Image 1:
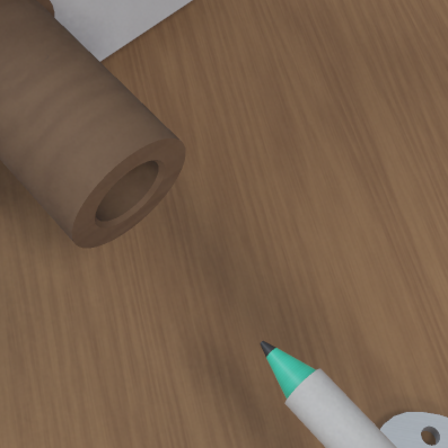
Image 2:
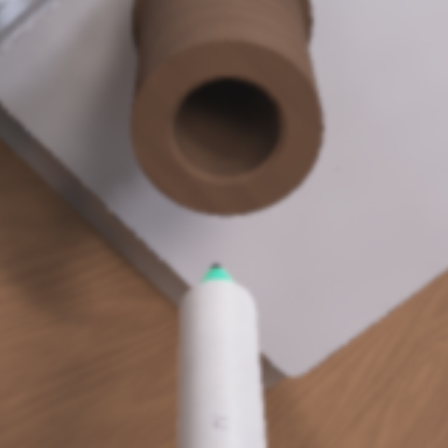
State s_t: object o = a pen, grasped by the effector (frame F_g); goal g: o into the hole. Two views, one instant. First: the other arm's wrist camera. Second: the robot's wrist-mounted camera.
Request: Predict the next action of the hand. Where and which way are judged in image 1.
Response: It's lined up and straight, so slide it straight in.
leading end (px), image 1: [261, 342]
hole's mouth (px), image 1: [130, 194]
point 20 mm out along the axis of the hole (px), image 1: [202, 269]
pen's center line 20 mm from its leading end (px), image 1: [346, 432]
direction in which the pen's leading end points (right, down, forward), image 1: [-0.65, -0.64, 0.42]
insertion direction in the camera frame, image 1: [-0.65, -0.64, 0.41]
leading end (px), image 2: [216, 266]
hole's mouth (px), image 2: [227, 130]
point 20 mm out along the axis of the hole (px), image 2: [230, 196]
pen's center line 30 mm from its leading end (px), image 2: [220, 420]
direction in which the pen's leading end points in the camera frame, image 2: [-0.03, -0.37, 0.93]
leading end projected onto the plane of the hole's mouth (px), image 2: [212, 137]
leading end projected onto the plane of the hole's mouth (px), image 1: [128, 201]
